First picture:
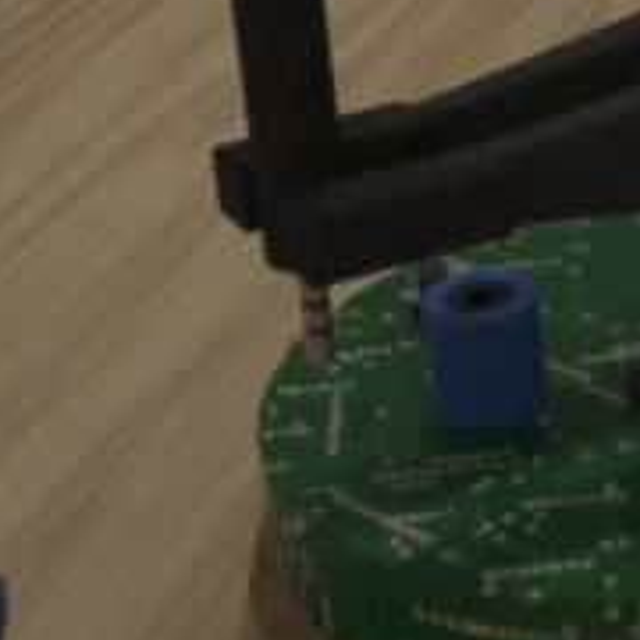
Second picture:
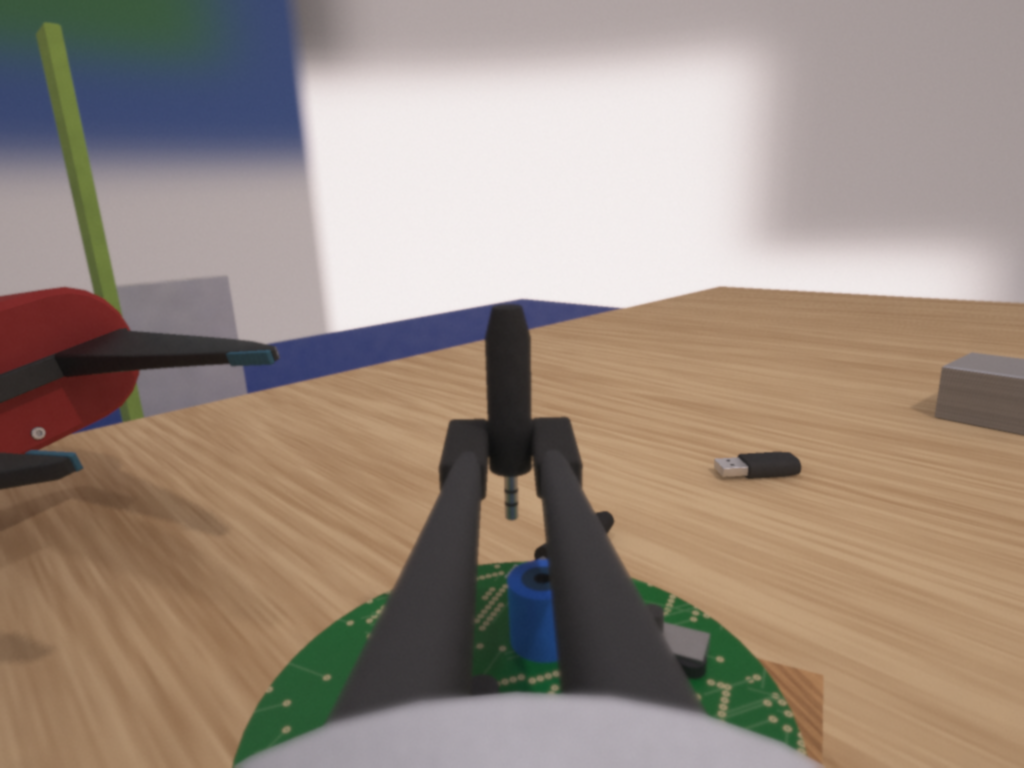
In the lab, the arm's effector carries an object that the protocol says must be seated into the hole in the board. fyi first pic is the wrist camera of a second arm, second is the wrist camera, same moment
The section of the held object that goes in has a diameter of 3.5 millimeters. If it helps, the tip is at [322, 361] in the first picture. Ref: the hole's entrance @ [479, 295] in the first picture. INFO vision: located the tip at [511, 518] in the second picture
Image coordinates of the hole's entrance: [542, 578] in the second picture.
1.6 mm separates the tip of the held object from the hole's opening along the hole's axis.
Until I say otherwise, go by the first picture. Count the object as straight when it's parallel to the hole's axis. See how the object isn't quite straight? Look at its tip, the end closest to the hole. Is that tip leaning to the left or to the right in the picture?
Left

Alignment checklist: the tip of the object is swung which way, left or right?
left

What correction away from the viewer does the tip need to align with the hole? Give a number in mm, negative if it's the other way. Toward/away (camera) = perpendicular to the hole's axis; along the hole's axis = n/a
14.8

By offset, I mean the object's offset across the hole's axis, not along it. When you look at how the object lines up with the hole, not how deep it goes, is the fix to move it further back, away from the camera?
Yes

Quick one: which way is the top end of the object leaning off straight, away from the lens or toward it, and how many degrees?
Away from the lens, 2°

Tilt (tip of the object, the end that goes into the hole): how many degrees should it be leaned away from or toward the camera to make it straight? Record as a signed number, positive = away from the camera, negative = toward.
2°

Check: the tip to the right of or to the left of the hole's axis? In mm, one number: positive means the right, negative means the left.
-20.3

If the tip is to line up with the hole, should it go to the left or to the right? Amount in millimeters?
Right, 20.3 mm
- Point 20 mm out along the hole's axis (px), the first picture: [461, 151]
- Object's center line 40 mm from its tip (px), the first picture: [283, 44]
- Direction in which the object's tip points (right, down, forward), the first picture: [0.07, 0.93, 0.36]
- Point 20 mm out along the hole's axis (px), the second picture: [539, 492]
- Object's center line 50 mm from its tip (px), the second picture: [507, 321]
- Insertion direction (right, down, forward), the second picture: [0.04, 0.96, 0.27]
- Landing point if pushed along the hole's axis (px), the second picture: [512, 524]
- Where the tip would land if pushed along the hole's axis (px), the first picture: [324, 373]
